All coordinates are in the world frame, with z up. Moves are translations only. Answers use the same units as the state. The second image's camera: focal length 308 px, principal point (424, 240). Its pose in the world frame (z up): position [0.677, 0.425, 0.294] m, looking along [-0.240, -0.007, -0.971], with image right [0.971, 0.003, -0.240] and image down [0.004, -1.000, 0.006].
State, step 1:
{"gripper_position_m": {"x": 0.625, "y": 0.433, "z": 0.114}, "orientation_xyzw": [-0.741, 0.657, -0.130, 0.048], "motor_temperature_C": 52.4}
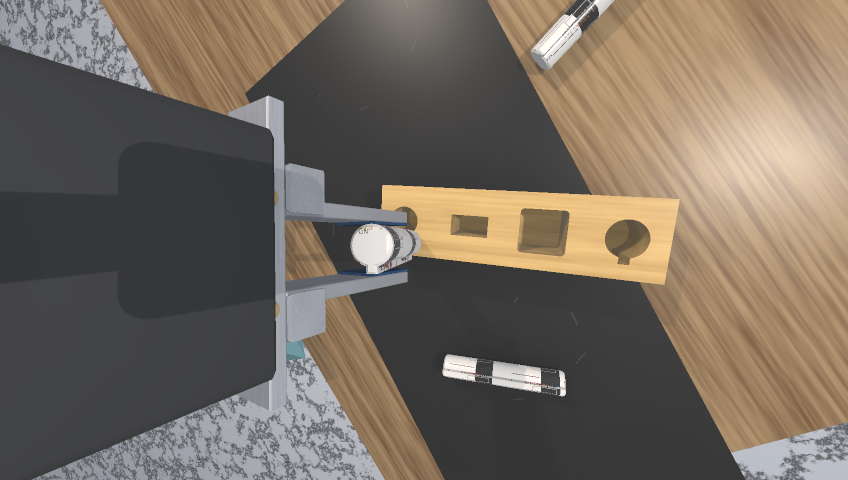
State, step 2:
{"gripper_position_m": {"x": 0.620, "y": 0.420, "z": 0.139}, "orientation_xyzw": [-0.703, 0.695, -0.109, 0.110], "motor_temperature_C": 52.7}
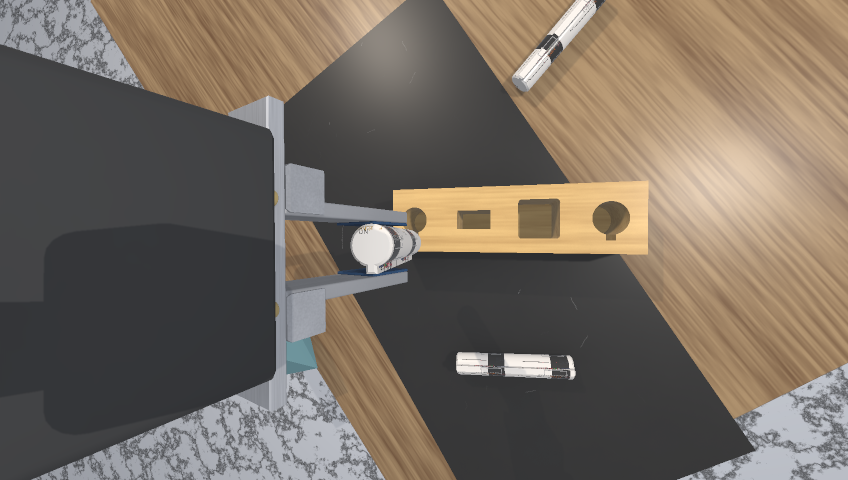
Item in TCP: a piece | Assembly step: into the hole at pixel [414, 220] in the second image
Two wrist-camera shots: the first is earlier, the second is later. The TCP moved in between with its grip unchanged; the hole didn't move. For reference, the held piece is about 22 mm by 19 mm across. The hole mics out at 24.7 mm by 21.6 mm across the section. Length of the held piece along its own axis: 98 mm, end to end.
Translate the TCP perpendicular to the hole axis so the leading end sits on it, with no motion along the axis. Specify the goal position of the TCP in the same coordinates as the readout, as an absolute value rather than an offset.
{"x": 0.616, "y": 0.438, "z": 0.139}

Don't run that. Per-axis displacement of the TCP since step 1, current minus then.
{"x": -0.005, "y": -0.013, "z": 0.025}

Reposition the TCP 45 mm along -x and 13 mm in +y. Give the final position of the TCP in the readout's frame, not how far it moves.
{"x": 0.575, "y": 0.433, "z": 0.139}
